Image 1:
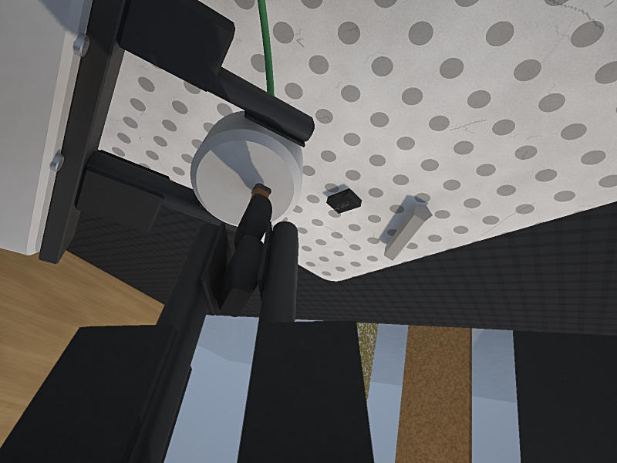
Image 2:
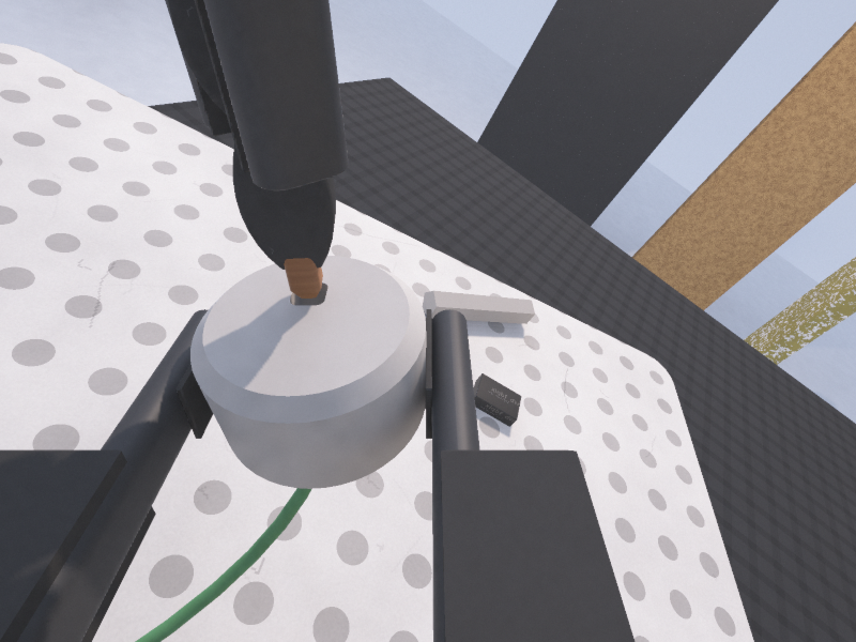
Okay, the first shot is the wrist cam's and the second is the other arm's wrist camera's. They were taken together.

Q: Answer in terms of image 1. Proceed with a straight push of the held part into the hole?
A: Not yet. Roll the held part 4° clockwise, as seen from its rear end. Then guide it straight in.
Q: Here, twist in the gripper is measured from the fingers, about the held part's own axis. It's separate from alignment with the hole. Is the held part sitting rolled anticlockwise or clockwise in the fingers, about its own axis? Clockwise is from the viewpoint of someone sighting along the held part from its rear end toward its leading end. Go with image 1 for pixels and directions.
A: clockwise
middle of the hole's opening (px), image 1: [261, 192]
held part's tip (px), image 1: [260, 192]
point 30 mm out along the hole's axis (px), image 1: [246, 255]
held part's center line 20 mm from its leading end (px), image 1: [251, 231]
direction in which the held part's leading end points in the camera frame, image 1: [0.00, -0.59, 0.81]
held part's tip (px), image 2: [309, 293]
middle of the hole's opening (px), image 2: [309, 293]
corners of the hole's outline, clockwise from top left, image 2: [295, 282], [328, 282], [323, 305], [288, 305]
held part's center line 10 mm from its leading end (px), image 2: [297, 238]
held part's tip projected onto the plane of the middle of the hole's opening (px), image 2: [309, 293]
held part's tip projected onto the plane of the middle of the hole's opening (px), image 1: [260, 192]
